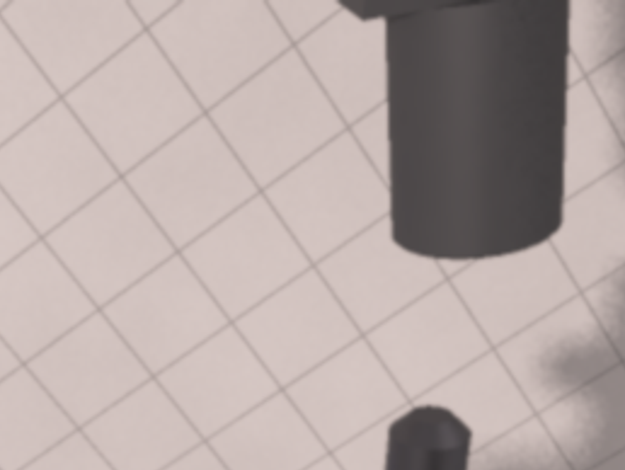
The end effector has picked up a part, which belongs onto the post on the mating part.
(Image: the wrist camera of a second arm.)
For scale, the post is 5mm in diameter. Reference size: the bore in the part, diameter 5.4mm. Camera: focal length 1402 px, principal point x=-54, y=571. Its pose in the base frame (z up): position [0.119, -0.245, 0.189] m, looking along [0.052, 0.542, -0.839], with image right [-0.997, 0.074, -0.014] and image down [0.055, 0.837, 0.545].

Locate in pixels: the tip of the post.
x=431, y=414
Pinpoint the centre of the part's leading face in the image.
x=475, y=231
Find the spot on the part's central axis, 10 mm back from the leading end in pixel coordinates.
x=475, y=56
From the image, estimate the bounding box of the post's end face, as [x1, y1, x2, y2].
[409, 405, 454, 423]
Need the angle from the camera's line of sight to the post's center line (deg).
64
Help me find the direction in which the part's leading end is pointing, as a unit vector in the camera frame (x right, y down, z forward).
[0.19, 0.84, 0.51]
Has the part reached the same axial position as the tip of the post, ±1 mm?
No
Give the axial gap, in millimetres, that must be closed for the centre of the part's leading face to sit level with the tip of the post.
11.4 mm
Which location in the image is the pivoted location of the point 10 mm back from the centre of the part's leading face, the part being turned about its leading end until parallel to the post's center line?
x=498, y=53
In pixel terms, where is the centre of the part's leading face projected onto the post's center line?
x=453, y=237
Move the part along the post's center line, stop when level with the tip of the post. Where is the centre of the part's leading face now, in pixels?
x=452, y=408
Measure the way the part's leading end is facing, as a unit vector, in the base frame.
[-0.12, 0.99, 0.03]
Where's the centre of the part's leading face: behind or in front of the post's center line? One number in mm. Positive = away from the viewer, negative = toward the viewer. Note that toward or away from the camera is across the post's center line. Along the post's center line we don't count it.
1.1
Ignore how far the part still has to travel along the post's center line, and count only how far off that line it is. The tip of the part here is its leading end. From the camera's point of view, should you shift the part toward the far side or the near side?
The near side
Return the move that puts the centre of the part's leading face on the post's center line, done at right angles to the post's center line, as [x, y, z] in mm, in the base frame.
[1.5, 0.0, 0.7]
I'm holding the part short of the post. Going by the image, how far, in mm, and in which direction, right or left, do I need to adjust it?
1.2 mm, left
